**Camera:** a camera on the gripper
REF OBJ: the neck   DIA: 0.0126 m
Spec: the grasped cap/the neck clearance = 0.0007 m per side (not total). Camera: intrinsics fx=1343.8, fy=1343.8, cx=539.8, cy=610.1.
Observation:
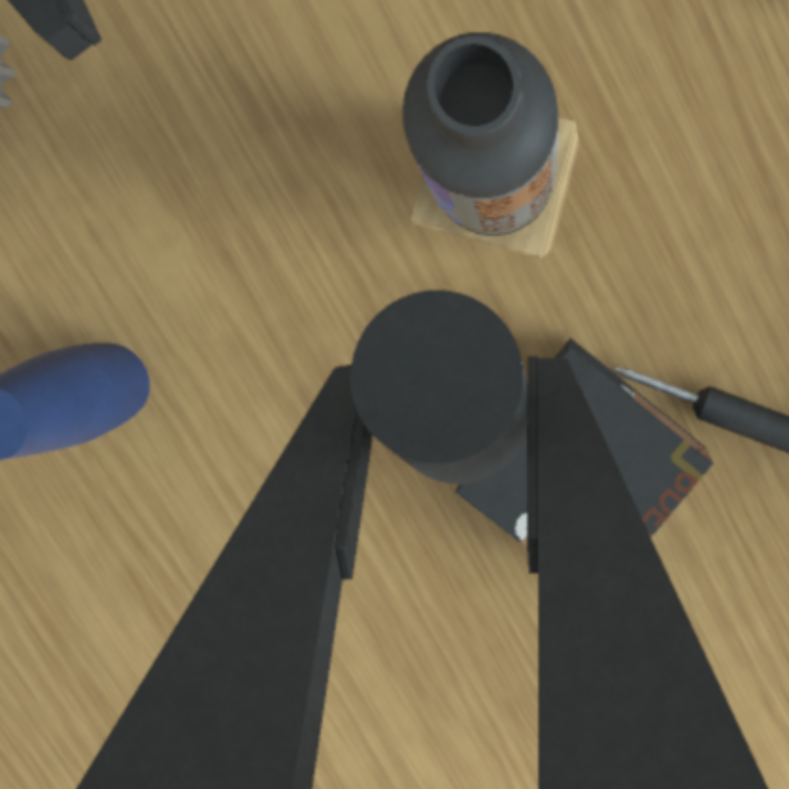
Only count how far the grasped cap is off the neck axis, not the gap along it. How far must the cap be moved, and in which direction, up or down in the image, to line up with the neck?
42 mm up
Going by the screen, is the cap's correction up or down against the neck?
The correction is up on the screen.
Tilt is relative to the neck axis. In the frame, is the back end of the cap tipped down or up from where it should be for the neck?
up
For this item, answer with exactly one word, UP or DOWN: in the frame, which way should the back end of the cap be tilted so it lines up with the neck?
DOWN
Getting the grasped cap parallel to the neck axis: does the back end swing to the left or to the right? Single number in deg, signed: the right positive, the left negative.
1
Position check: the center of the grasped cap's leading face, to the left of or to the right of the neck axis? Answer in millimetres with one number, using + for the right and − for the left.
-2
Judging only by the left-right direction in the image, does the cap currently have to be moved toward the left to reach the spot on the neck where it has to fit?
No
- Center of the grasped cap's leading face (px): [458, 411]
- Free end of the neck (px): [473, 85]
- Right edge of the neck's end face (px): [521, 85]
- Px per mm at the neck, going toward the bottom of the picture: 8.0
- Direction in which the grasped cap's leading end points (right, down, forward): [0.03, -0.01, 1.00]
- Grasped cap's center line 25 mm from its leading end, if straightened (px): [444, 412]
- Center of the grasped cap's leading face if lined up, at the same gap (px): [470, 69]
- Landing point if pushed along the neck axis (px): [462, 410]
